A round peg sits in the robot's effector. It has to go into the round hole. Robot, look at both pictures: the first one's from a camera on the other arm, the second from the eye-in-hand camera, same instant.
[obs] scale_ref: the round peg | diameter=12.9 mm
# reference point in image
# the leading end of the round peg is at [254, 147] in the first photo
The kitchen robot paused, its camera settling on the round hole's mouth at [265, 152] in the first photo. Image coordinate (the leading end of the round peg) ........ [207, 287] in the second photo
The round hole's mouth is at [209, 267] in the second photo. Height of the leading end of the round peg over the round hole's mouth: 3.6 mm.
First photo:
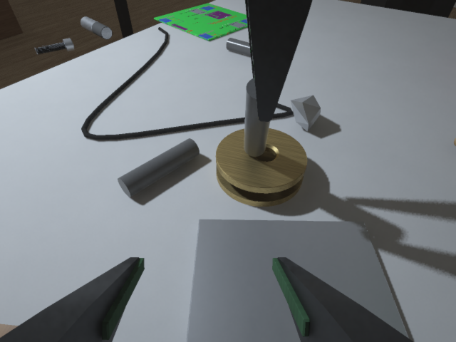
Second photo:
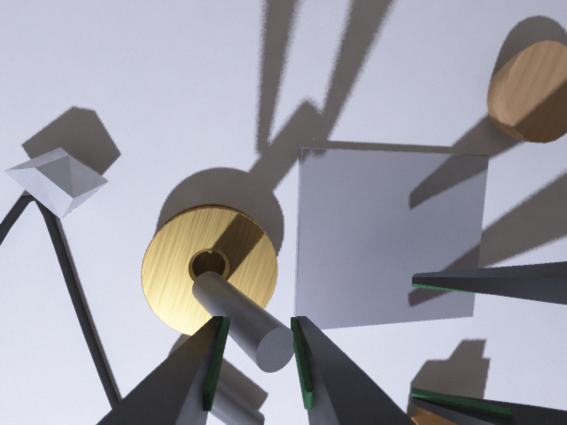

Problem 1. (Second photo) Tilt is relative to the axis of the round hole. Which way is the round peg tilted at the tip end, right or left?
Left
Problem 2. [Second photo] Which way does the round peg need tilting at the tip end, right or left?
Right
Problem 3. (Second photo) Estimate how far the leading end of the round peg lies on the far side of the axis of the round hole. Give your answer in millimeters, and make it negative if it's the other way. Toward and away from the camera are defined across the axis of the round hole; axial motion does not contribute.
6.8
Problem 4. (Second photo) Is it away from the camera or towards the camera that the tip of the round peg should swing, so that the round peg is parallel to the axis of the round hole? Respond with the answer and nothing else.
away
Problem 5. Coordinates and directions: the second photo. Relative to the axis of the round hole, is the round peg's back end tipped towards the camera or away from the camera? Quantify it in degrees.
away, 3°
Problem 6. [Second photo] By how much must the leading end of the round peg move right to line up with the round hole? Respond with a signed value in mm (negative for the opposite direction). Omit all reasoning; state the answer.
0.7
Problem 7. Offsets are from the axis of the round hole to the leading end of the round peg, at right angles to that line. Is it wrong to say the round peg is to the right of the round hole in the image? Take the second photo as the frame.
Yes
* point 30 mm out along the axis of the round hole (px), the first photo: [271, 109]
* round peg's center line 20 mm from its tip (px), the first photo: [256, 128]
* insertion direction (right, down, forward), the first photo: [-0.01, 0.72, 0.70]
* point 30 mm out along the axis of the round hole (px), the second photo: [210, 294]
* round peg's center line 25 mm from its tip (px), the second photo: [235, 311]
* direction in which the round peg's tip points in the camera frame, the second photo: [-0.55, -0.15, 0.82]
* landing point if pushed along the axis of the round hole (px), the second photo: [207, 284]
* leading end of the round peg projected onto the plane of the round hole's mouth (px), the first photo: [254, 151]
